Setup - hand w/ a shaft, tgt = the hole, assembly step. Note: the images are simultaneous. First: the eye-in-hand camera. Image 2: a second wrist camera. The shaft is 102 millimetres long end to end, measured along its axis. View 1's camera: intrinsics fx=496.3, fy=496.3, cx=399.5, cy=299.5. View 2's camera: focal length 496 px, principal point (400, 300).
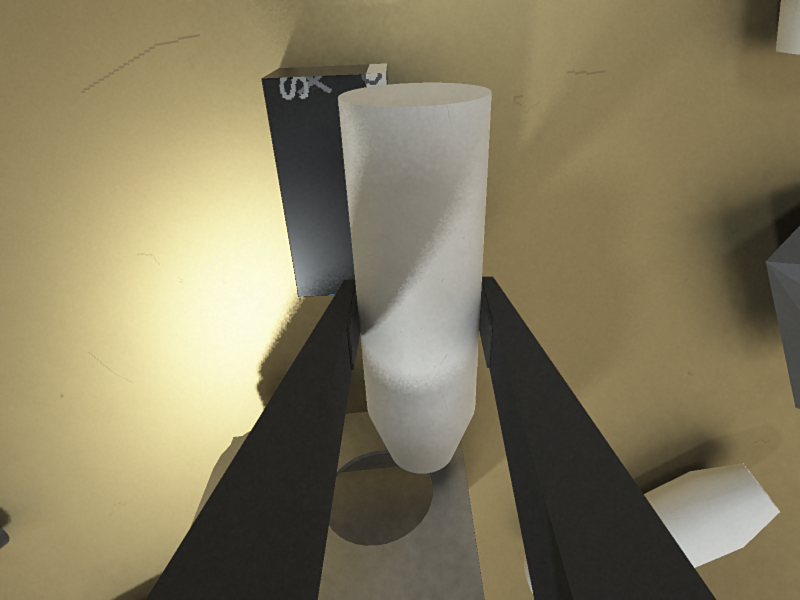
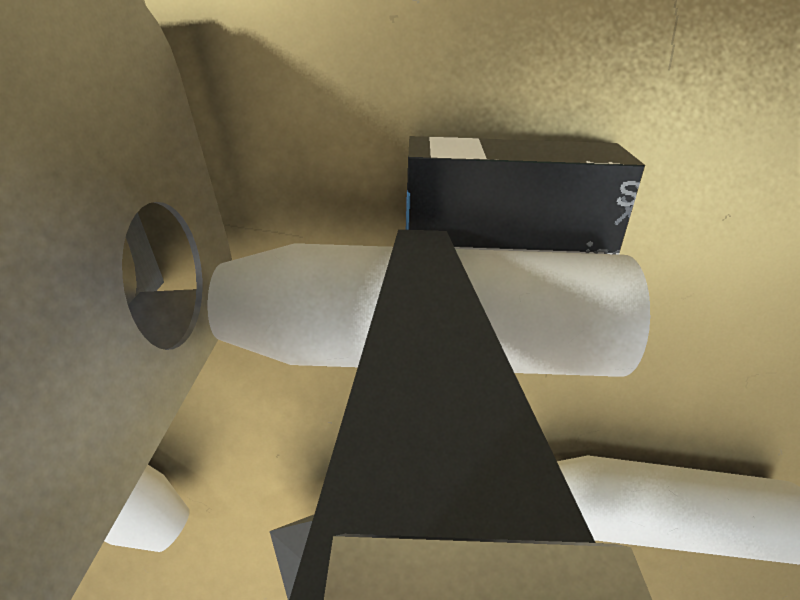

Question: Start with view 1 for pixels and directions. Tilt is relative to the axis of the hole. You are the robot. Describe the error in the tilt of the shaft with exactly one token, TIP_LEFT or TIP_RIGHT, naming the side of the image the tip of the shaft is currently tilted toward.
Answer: TIP_LEFT
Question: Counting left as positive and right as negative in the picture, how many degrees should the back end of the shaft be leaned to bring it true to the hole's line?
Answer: 6°
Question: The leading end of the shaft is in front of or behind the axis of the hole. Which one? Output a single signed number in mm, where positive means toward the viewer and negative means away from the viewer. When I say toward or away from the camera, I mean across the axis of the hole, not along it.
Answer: -8.9
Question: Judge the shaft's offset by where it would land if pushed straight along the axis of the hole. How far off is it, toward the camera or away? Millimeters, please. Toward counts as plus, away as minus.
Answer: -8.9 mm
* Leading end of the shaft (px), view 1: (421, 447)
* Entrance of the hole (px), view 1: (377, 493)
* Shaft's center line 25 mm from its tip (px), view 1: (420, 384)
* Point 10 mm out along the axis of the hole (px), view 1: (372, 470)
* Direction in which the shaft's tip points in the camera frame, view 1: [0.04, 0.86, 0.51]
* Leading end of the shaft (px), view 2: (222, 301)
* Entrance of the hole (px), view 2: (168, 276)
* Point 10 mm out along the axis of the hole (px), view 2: (211, 274)
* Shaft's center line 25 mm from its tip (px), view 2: (320, 304)
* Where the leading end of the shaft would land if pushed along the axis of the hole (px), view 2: (204, 302)
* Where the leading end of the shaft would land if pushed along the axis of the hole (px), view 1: (423, 458)
